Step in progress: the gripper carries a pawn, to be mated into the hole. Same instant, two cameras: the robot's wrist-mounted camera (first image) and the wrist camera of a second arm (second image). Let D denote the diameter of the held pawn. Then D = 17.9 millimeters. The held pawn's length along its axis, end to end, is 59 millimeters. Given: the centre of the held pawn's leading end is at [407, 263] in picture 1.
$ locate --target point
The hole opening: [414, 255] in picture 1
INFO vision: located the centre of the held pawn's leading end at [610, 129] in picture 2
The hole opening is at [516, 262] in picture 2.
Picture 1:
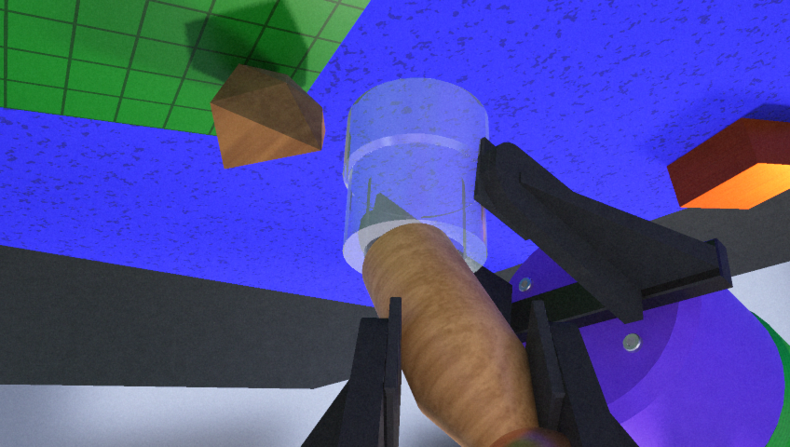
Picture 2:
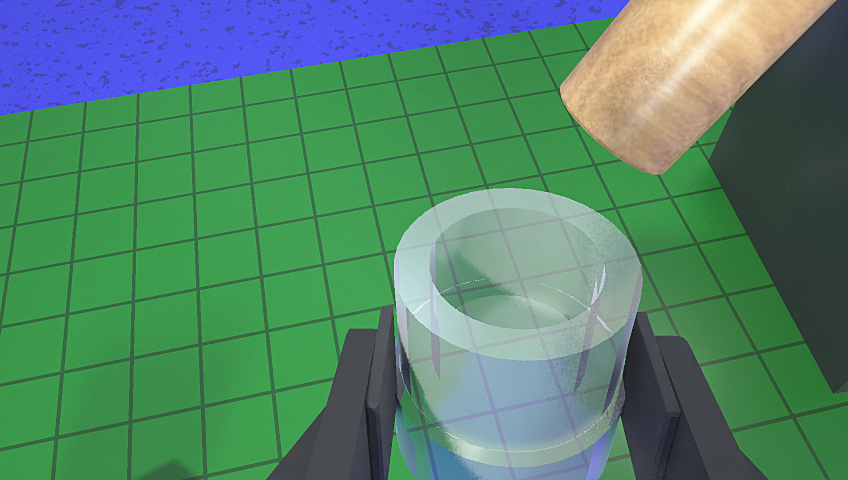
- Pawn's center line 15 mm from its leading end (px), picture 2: [694, 37]
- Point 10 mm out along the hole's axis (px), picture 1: [413, 297]
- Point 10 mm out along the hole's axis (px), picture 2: [521, 202]
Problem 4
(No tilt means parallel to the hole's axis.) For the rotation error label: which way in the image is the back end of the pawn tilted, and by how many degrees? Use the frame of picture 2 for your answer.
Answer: Right, 32°
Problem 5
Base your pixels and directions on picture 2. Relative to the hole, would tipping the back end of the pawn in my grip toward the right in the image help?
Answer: No
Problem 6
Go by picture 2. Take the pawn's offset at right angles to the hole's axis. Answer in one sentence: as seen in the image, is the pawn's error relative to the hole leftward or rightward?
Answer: Its error is rightward.
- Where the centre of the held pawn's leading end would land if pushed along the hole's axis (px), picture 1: [409, 211]
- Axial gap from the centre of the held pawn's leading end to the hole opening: 11.2 mm
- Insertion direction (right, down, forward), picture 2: [0.02, 0.75, 0.67]
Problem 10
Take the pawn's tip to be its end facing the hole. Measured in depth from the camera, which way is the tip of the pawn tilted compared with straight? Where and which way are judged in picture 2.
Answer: Toward the camera
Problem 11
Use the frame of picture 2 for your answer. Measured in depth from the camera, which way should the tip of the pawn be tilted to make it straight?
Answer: Away from the camera
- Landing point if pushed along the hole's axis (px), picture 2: [598, 196]
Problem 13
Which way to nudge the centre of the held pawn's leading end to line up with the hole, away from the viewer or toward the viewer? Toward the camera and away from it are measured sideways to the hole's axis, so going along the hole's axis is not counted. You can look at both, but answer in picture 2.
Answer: Toward
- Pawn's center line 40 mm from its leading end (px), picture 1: [498, 425]
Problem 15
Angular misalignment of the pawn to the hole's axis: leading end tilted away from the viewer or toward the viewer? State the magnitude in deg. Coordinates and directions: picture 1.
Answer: Away, 29°
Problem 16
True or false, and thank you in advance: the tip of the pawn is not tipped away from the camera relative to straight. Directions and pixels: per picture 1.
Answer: False
